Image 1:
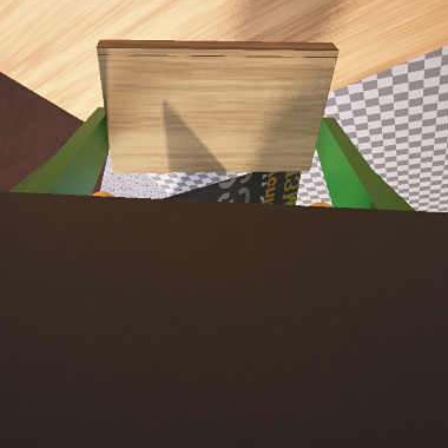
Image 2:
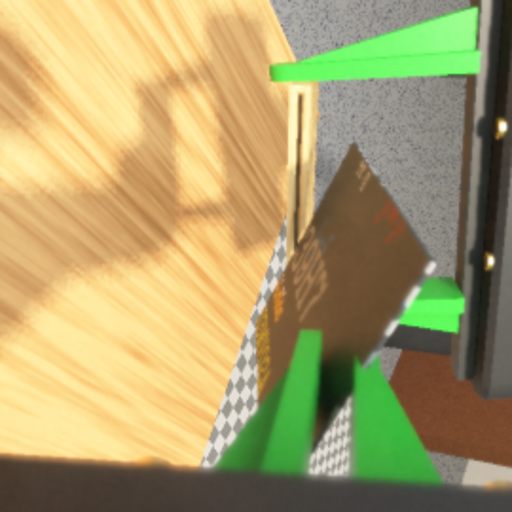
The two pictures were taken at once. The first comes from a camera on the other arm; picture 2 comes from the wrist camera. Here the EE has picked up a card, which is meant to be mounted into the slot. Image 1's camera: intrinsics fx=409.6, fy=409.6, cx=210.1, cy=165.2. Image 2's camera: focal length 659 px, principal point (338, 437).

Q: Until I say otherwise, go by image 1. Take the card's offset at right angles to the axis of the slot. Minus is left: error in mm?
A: 6.6 mm
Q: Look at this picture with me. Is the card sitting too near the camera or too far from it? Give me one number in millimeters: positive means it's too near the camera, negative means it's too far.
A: +1.1 mm
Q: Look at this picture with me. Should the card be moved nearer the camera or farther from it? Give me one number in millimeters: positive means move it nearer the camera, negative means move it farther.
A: -1.1 mm
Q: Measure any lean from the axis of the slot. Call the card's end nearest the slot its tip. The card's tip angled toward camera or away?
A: away
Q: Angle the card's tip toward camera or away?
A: toward
